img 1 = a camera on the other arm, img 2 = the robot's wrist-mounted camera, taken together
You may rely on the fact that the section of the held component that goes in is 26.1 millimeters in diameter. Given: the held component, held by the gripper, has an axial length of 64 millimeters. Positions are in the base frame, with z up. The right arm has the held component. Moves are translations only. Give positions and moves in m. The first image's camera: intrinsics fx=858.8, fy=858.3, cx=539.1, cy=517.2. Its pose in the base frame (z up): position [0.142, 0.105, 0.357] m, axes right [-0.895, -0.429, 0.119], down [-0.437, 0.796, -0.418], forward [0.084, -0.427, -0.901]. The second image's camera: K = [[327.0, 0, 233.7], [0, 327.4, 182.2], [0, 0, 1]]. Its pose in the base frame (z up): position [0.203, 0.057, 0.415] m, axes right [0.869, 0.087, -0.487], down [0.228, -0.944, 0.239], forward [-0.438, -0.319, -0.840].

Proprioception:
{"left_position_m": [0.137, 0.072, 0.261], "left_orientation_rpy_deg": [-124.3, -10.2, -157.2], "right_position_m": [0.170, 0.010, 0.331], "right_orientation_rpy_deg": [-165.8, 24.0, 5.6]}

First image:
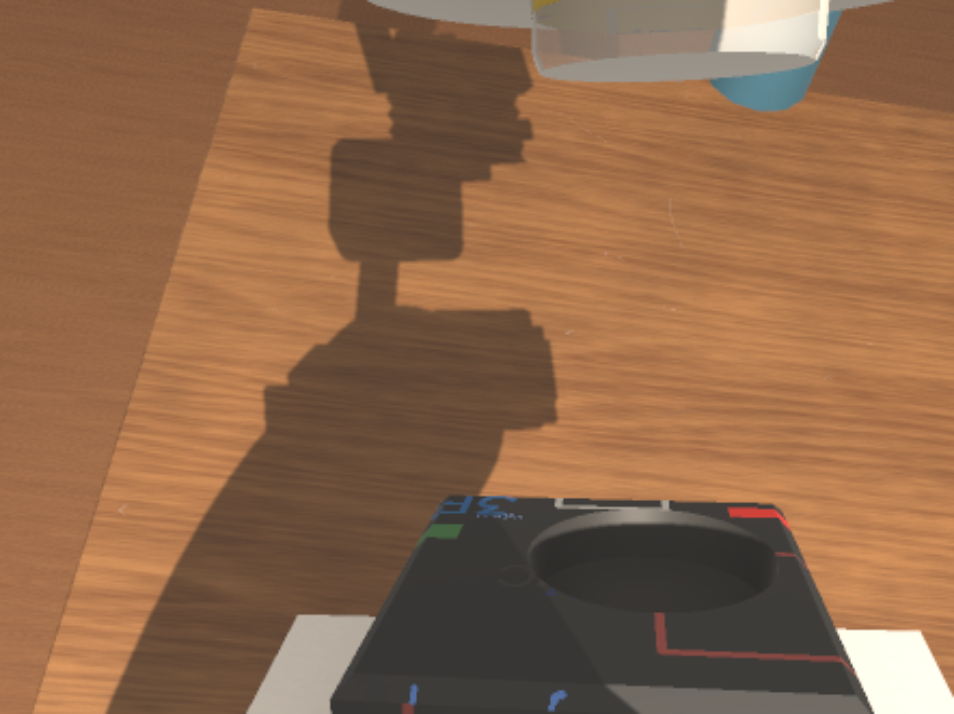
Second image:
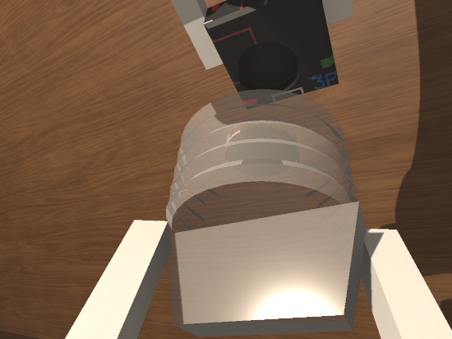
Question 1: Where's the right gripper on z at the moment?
0.331 m
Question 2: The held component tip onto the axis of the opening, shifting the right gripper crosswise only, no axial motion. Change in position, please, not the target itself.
[0.001, -0.004, -0.004]
